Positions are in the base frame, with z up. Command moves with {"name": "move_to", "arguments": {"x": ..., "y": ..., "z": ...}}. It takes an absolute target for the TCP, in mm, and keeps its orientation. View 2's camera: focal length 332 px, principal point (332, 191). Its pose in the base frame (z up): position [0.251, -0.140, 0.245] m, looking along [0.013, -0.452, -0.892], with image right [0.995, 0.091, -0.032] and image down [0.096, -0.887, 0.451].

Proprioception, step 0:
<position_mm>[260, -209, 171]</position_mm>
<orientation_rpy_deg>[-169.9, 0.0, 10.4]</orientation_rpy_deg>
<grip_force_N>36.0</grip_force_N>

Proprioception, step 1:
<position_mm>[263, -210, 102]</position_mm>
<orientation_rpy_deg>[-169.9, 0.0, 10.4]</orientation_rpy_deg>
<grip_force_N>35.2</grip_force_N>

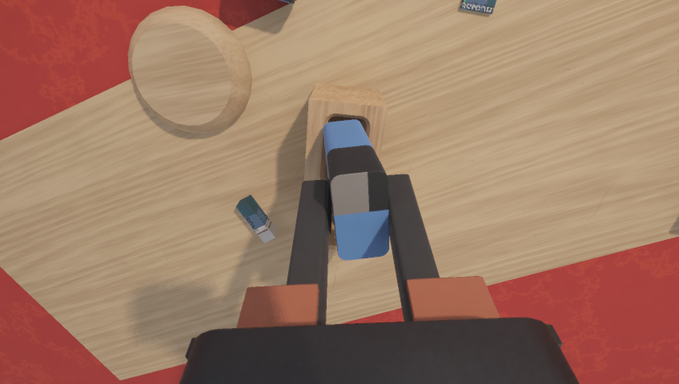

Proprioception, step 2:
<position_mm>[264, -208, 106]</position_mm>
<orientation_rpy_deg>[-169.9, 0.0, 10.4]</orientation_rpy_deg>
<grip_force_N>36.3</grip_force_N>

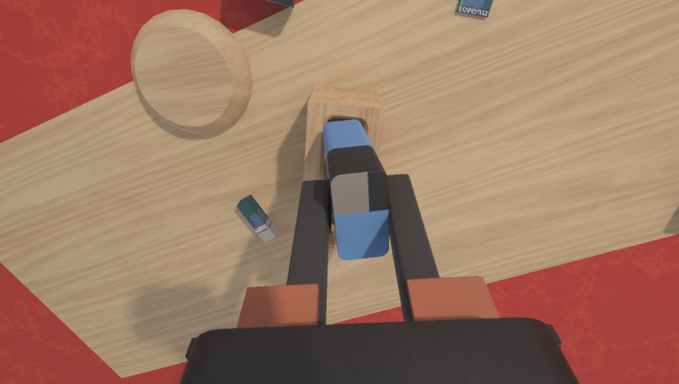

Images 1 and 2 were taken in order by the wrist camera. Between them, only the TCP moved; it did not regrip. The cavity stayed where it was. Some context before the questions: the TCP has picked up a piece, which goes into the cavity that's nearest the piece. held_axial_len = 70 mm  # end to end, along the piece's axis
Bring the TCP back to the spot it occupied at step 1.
{"name": "move_to", "arguments": {"x": 263, "y": -210, "z": 102}}
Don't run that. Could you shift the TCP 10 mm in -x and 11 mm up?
{"name": "move_to", "arguments": {"x": 254, "y": -208, "z": 117}}
